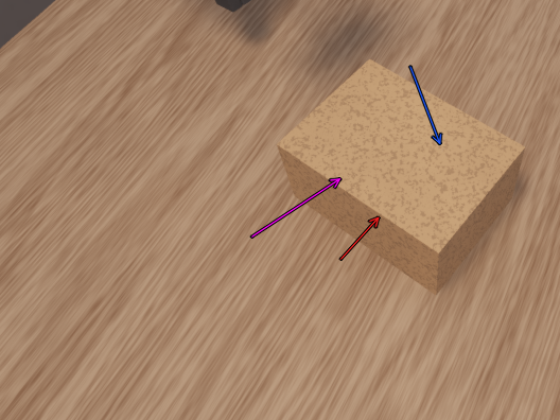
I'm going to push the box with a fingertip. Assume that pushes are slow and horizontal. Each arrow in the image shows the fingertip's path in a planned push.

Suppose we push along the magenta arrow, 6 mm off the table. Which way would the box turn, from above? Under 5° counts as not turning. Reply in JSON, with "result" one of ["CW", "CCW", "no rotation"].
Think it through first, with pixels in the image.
The push goes from (251, 236) to (339, 179).
In the image, it goes mostly right.
The center of mass is at (401, 173). Projected to the push's height, it's at (402, 192).
The push's line passes above the center of mass.
Pushing right, above the center of mass, turns it clockwise.
Answer: {"result": "CW"}
